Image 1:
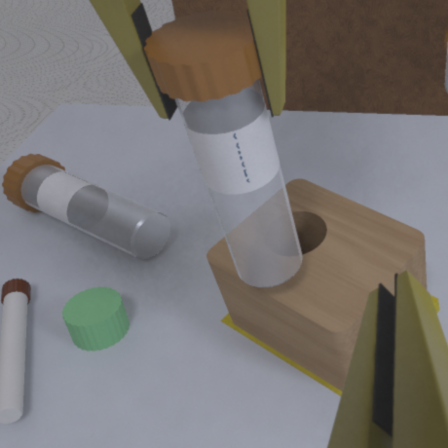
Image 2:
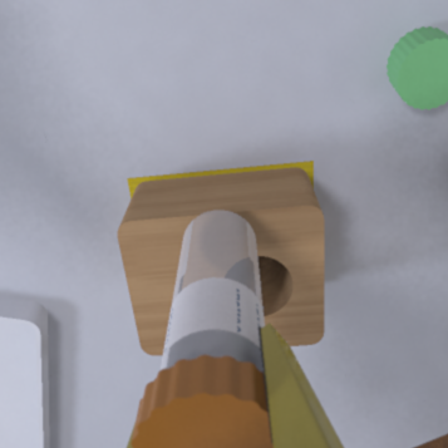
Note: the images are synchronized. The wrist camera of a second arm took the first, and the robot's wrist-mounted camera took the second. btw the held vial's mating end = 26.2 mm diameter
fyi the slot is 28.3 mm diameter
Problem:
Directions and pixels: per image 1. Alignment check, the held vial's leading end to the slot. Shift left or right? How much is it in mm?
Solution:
13.6 mm right
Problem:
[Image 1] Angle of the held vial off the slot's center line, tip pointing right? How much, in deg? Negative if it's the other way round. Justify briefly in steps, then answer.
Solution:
Tip at (270, 263)
50 mm back along its center line: (241, 168)
If it were straight, that would be at (241, 168)
The difference has a component of 0.0 px left
At about 2.95 px/mm, that's 0.0 / 2.95 = 0.0 mm
Its rear end leans asin(0.0 / 50) = 0° that way
Answer: 0
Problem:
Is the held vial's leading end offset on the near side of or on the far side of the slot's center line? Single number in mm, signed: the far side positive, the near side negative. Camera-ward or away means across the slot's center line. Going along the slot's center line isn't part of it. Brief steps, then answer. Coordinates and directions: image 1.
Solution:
Image 1: tip at (270, 263), slot at (295, 233)
Image 2: tip at (219, 243), slot at (257, 287)
Let g be the gap along the axis, d the offset away from image 1's camera, and s the offset to the right in image 1
s ≈ -13.6 mm
In image 1 it looks -9.5 mm out along the axis: 0.72 g + 0.7 d + 0.02 s = -9.5
In image 2 it looks -12.2 mm across the axis (right is positive): 0.79 d - 0.62 s = -12.2
Solving: g = 12.6 mm, d = -26.1 mm
Answer: -26.1
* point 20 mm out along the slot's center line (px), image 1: (287, 200)
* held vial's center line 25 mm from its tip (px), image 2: (218, 276)
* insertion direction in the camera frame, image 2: [0.02, -0.51, 0.86]
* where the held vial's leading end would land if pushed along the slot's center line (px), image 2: (220, 229)
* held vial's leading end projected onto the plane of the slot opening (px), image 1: (276, 283)
